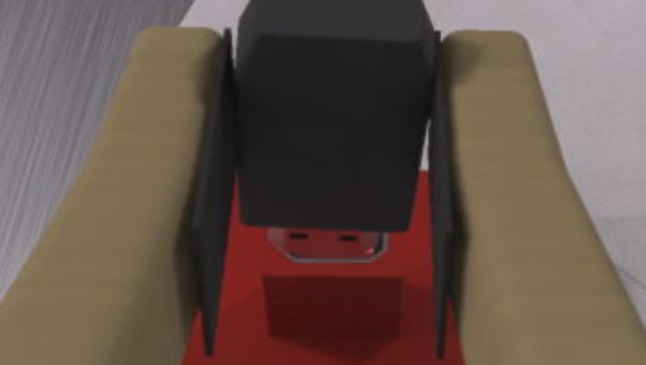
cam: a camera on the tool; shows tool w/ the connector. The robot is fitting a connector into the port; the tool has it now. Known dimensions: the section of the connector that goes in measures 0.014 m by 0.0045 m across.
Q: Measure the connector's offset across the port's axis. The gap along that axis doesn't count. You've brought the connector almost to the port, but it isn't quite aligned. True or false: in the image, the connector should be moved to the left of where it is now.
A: False
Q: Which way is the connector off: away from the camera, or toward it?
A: toward
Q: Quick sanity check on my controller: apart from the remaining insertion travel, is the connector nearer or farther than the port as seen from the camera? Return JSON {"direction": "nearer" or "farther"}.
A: {"direction": "nearer"}
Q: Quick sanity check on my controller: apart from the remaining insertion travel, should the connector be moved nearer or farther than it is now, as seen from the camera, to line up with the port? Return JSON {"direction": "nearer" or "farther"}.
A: {"direction": "farther"}
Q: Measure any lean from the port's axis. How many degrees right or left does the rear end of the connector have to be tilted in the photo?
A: 3° left.
